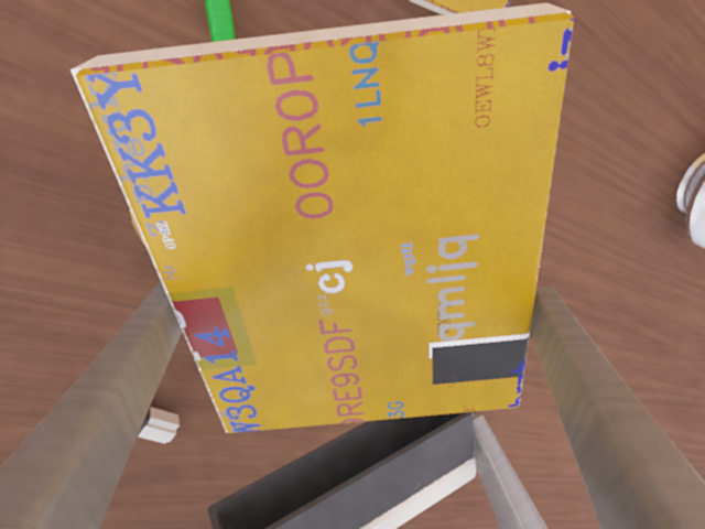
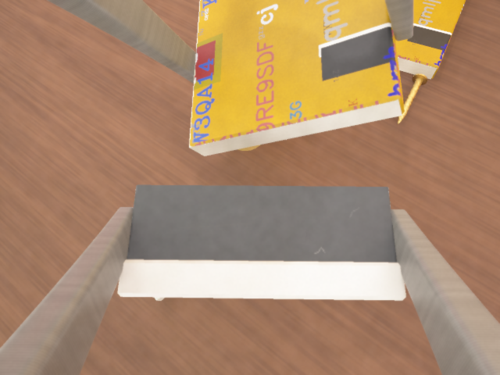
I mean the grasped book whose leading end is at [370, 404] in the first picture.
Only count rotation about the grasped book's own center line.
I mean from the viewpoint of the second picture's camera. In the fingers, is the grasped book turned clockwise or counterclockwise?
clockwise

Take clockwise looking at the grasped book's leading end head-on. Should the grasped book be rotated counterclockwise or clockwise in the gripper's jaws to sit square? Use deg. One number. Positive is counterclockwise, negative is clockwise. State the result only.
2.3

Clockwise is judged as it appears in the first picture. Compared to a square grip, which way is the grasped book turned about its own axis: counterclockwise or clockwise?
counterclockwise

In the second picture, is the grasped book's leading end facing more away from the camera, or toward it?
toward

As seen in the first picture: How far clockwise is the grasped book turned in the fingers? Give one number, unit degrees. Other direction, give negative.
-2.3
